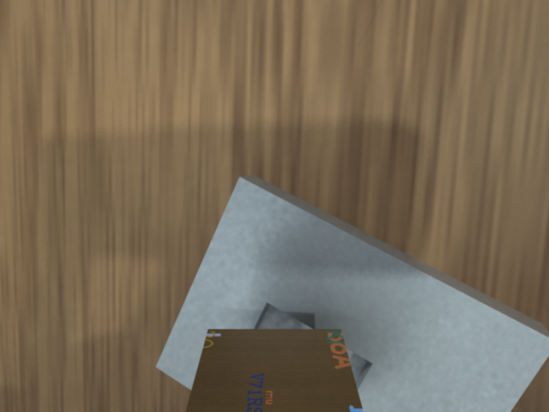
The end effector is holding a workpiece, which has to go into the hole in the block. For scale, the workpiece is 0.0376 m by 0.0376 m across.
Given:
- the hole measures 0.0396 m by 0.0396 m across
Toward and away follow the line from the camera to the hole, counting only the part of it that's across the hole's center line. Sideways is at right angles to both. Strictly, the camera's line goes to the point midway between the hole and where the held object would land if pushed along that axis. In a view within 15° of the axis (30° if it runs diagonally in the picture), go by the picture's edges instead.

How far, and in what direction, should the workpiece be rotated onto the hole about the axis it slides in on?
24 degrees clockwise

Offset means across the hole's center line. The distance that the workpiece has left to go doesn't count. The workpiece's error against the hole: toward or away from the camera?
Toward

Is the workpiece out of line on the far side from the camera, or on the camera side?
On the camera side, 7.6 mm.

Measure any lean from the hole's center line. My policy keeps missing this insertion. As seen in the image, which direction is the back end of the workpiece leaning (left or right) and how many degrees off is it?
Right, 18 degrees

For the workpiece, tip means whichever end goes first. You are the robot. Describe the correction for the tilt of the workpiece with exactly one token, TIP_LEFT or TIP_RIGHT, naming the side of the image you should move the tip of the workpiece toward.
TIP_RIGHT

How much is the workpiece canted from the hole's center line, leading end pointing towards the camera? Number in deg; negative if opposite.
2

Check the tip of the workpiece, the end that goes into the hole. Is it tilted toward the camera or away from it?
Toward the camera
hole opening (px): [293, 379]
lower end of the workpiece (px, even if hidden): [274, 384]
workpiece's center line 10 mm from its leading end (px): [274, 408]
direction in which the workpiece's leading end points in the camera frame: [0.00, -0.27, 0.96]
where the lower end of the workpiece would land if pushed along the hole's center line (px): [290, 354]
